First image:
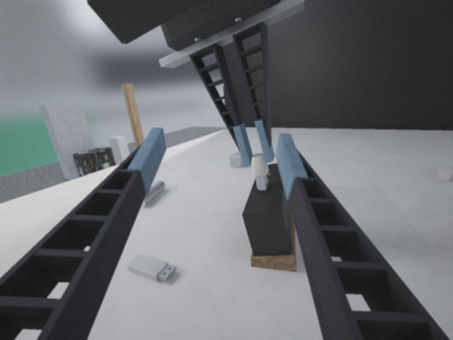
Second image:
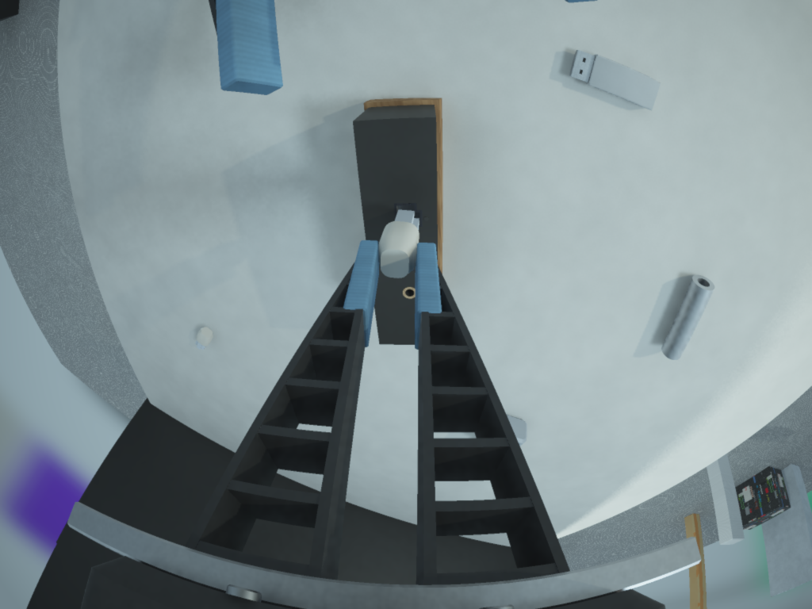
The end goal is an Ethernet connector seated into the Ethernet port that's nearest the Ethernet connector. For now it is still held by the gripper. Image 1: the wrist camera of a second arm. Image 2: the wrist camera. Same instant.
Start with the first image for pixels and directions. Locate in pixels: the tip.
(263, 187)
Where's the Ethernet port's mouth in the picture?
(263, 189)
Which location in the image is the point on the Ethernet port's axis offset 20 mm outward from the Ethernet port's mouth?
(259, 170)
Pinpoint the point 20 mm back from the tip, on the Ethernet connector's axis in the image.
(260, 168)
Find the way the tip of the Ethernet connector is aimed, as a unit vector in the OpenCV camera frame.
[0.21, 0.93, 0.30]
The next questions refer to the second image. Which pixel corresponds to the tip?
(405, 222)
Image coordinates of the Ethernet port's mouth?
(406, 218)
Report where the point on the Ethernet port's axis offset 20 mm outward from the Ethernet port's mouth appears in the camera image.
(403, 241)
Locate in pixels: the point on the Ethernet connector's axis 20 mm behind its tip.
(399, 245)
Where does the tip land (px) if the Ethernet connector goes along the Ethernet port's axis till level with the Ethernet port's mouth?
(406, 221)
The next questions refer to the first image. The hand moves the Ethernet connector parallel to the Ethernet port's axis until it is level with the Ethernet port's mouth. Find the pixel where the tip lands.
(263, 189)
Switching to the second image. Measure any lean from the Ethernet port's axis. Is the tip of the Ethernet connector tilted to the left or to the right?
The tip is tilted to the right.
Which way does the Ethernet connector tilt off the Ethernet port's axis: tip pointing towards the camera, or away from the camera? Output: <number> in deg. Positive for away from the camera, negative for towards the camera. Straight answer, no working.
-0.5
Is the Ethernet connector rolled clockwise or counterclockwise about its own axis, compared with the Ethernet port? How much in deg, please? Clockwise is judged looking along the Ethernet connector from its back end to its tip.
4.8° clockwise
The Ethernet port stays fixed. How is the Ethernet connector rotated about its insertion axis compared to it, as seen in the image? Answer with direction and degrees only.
clockwise 4.8 degrees
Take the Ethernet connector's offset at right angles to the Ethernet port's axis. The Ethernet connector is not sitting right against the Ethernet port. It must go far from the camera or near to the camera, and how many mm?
Near to the camera, by 1.1 mm.
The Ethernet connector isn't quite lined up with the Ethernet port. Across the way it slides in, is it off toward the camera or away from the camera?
away
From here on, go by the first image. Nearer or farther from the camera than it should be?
farther
